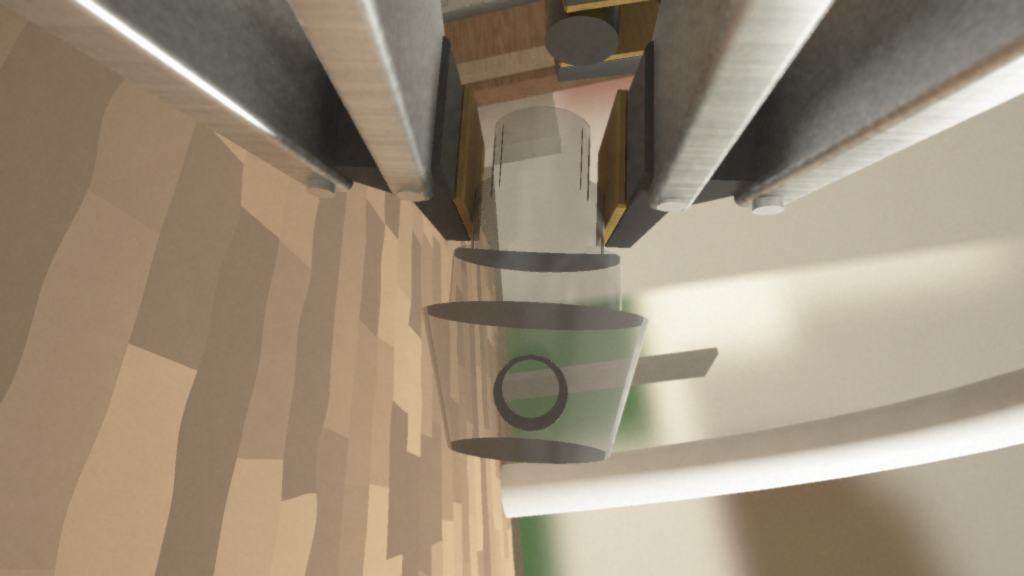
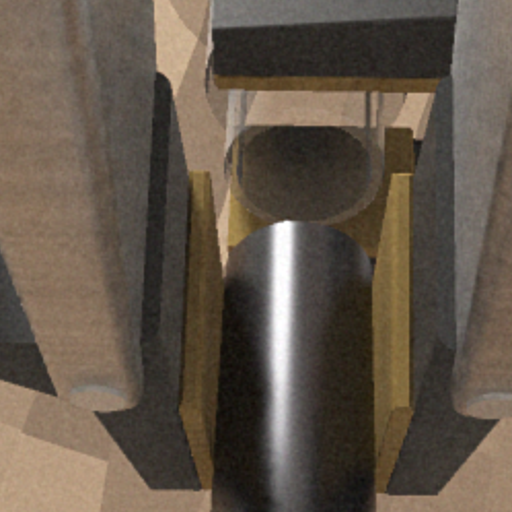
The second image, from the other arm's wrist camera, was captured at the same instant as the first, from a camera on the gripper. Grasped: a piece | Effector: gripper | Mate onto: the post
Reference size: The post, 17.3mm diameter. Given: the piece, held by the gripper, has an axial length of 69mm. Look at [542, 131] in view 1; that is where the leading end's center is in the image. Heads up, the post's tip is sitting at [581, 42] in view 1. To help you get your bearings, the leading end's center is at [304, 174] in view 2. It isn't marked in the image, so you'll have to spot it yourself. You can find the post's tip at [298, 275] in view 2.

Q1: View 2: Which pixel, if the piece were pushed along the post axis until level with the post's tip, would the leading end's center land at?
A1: [301, 314]
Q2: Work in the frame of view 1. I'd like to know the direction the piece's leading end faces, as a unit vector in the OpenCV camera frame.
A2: [0.06, -0.98, 0.18]
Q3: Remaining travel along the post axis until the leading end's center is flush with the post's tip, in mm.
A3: 23.6 mm
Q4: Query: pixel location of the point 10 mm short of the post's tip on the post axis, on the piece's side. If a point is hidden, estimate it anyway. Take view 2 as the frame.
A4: [299, 211]
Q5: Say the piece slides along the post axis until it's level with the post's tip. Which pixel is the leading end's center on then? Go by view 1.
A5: [551, 39]
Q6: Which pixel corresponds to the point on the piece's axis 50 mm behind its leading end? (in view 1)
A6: [532, 354]
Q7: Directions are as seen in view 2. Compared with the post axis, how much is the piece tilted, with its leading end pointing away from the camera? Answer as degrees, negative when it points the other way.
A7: 3
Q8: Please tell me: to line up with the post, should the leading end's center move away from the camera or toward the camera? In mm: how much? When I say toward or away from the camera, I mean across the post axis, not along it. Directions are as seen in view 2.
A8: Toward, 7.0 mm
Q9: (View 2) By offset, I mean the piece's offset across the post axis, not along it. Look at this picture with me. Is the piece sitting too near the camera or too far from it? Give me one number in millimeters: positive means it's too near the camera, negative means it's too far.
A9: -7.0 mm
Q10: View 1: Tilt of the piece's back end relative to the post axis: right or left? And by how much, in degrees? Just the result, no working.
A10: Right, 3°
